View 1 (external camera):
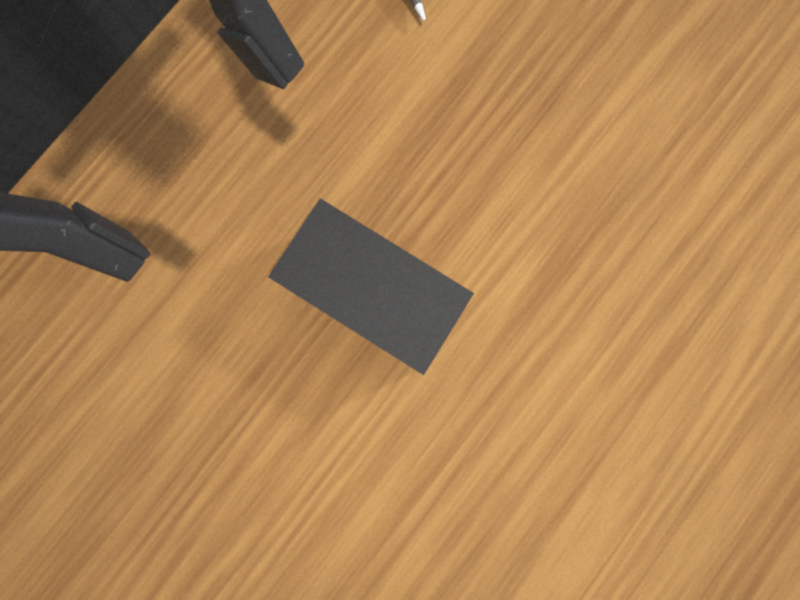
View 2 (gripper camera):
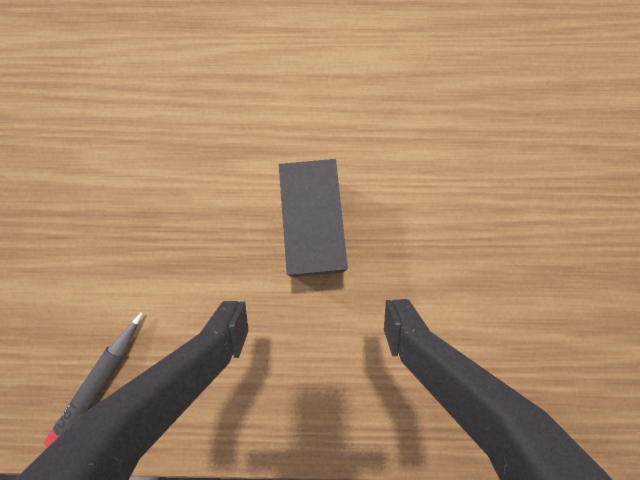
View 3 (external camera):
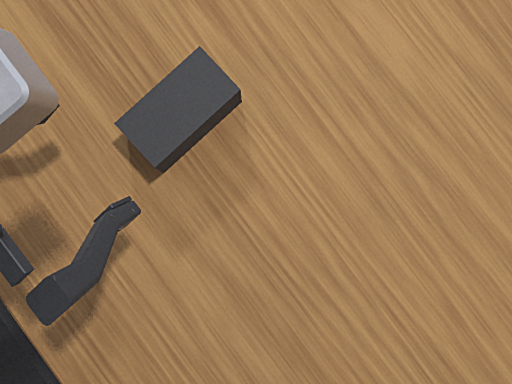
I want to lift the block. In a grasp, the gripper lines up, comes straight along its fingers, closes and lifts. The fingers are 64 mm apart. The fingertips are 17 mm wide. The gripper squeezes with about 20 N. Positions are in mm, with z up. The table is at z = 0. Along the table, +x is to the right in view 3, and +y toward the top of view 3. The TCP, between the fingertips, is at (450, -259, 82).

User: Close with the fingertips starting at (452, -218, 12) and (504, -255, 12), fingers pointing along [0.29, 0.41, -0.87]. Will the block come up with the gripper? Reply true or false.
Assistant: true
